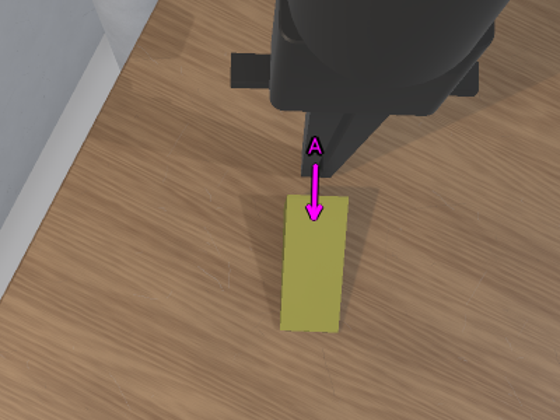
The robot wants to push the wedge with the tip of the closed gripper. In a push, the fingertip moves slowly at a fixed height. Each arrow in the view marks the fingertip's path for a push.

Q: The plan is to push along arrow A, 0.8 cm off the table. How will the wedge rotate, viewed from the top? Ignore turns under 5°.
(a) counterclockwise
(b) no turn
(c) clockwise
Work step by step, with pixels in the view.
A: The push goes from (315, 165) to (313, 217).
In the view, it goes mostly down.
The center of mass is at (312, 249).
The push's line passes through the center of mass.
Pushing down, through the center of mass, slides it with almost no turn.
Answer: b
